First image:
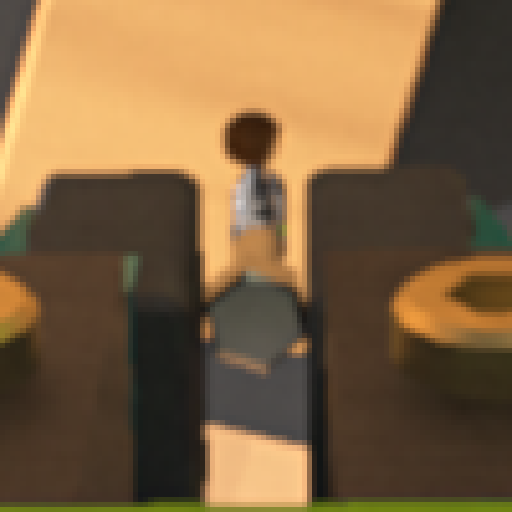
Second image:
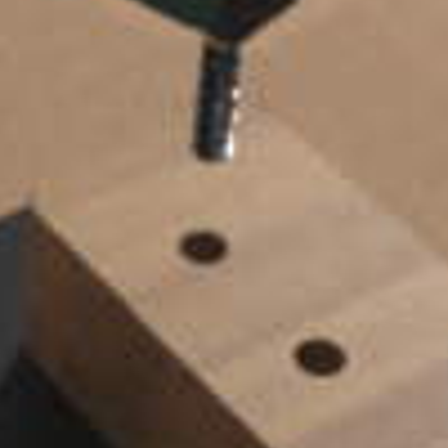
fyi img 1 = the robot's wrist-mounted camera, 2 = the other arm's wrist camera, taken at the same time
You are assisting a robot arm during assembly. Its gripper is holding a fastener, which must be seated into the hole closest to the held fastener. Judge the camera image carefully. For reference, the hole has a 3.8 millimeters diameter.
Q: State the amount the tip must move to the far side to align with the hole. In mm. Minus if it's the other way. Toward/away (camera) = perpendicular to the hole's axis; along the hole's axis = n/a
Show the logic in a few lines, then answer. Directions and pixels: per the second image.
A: The second image: tip at (210, 151), hole at (203, 247)
The first image: tip at (260, 189), hole at (252, 139)
Let g be the gap along the axis, d the offset away from the second image's camera, and s the offset to the right in the second image
s ≈ 0.0 mm
In the second image it looks 6.9 mm out along the axis: 0.73 g + 0.68 d = 6.9
In the first image it looks 0.1 mm across the axis (right is positive): -0.89 d - 0.45 s = 0.1
Solving: g = 9.6 mm, d = -0.1 mm
Final answer: 0.1
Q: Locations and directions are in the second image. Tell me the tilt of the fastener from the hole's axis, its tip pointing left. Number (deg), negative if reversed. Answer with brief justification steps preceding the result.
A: Tip at (210, 151)
10 mm back along its center line: (223, 39)
If it were straight, that would be at (218, 42)
The difference has a component of 4.6 px right
At about 14.36 px/mm, that's 4.6 / 14.36 = 0.3 mm
Its rear end leans asin(0.3 / 10) = 2° that way, so its tip points left
Final answer: 2
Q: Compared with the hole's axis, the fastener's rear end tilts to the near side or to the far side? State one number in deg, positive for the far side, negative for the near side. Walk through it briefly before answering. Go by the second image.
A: Tip at (210, 151)
10 mm back along its center line: (223, 39)
If it were straight, that would be at (218, 42)
The difference has a component of 3.9 px to the far side
At about 8.69 px/mm, that's 3.9 / 8.69 = 0.4 mm
Its rear end leans asin(0.4 / 10) = 2° that way, so its tip points to the near side
Final answer: 2
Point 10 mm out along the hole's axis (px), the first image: (259, 192)
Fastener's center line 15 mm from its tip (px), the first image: (256, 286)
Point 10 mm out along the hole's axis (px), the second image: (210, 146)
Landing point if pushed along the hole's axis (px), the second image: (202, 247)
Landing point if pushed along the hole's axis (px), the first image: (253, 139)
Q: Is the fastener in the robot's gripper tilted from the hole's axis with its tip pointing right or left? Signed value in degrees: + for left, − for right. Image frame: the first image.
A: -3
